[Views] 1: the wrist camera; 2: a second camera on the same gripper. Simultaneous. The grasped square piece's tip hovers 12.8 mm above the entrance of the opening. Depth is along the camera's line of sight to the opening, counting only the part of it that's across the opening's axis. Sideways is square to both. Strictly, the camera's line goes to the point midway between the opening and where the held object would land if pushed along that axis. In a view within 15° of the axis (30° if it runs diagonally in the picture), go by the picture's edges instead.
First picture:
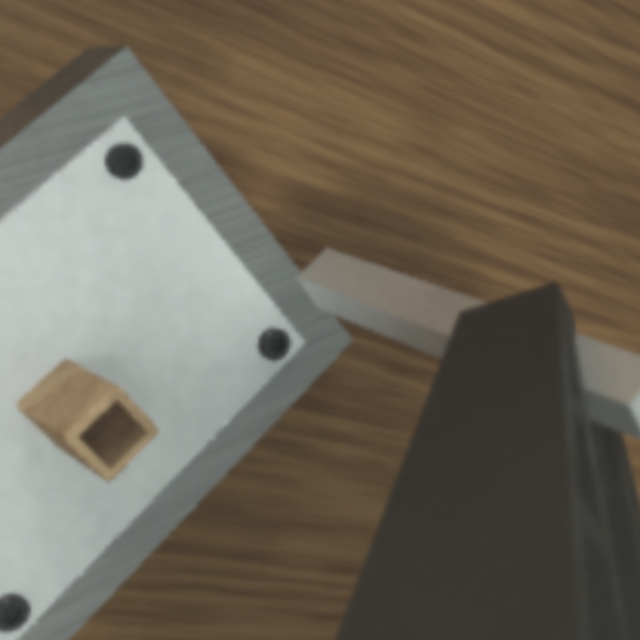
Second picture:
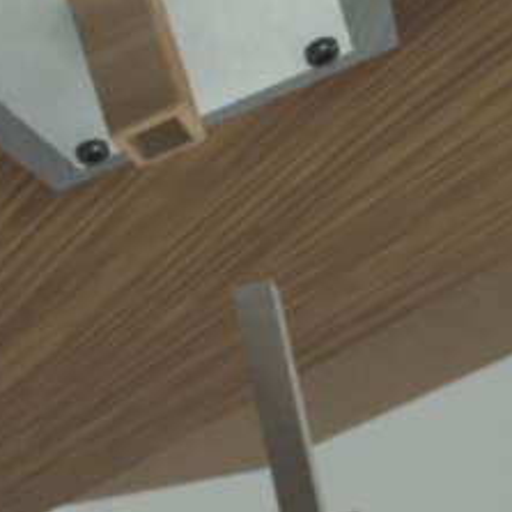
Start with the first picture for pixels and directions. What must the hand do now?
Swing the grasped square piece's rear end 3° up in the image and 5° towards the camera, pivoting on its leading end. Shift the grasped square piece 36.5 mm down in the image and 16.0 mm towards the camera. Then guide it straight in.
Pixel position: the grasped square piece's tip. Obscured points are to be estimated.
(322, 277)
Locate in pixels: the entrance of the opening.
(113, 434)
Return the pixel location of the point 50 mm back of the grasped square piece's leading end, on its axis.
(527, 355)
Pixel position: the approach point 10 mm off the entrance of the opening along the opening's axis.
(138, 450)
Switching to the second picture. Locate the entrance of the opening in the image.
(160, 139)
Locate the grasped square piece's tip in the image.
(255, 288)
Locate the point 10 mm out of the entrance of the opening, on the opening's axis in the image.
(180, 202)
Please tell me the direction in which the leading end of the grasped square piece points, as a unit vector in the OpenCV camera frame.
[-0.21, -0.97, 0.09]
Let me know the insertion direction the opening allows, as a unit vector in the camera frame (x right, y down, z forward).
[-0.30, -0.95, 0.10]
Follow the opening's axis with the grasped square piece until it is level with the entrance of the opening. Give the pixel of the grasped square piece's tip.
(235, 226)
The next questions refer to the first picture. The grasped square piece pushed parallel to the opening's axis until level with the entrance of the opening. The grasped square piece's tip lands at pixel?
(284, 267)
